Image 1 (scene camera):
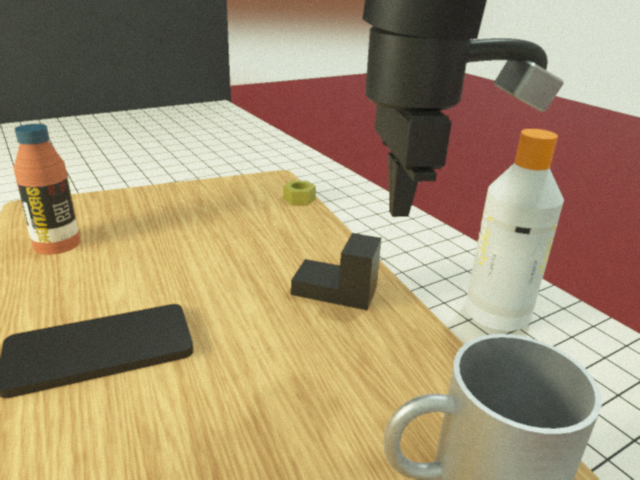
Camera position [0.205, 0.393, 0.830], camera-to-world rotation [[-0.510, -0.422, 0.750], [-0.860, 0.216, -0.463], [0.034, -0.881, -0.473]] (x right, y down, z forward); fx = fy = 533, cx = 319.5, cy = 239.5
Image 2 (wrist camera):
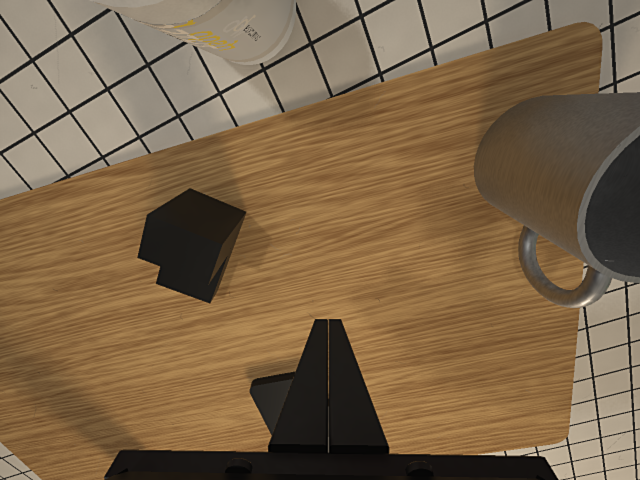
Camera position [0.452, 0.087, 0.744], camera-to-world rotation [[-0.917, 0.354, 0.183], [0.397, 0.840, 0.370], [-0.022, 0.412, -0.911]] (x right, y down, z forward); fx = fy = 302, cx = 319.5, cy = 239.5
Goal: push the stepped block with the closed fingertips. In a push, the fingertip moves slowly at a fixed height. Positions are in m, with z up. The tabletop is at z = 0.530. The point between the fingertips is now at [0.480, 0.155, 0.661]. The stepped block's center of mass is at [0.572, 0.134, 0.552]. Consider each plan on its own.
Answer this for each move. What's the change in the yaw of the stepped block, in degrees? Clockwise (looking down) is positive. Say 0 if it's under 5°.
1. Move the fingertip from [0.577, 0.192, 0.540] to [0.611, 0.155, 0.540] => 39
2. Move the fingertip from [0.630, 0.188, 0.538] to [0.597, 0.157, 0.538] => 0
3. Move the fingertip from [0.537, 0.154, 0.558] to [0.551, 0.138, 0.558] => -17
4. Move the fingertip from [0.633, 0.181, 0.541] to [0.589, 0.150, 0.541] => 0
